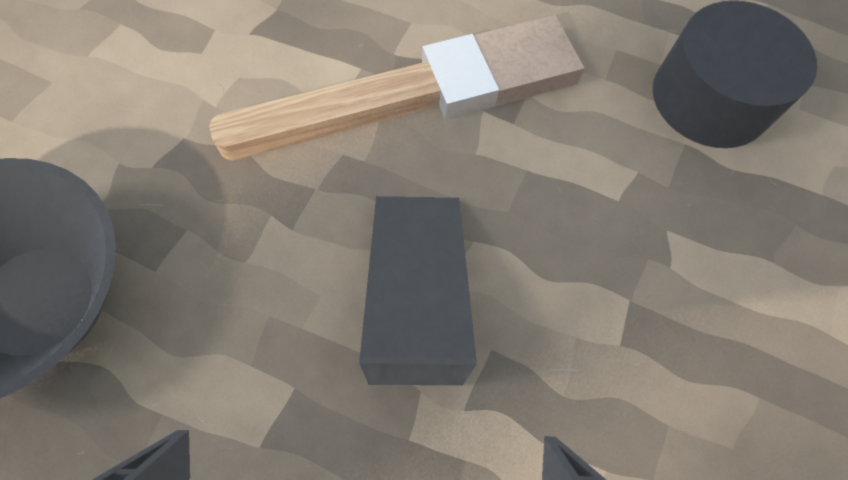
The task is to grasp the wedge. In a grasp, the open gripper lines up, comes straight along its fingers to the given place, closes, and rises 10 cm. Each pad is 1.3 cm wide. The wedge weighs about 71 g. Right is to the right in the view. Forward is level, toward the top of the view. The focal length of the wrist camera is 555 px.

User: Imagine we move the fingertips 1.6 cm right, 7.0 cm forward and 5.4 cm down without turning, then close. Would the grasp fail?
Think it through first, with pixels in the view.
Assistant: Open fingertips: (308, 265) and (537, 271)
Their height above the table: 1.9 cm
Way in: clear.
The fingers overlap it by 2.0 cm from their tips.
Width at the pads: 3.6 cm
Once gripped, the pads press on it head-on.
Weight: about 71 g
Center of mass: (417, 303)
The pads can hold that.
Answer: No

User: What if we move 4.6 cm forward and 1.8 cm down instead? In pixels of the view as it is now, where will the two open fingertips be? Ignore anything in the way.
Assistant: (234, 300) and (518, 306)

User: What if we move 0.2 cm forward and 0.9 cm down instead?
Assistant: (202, 448) and (535, 453)
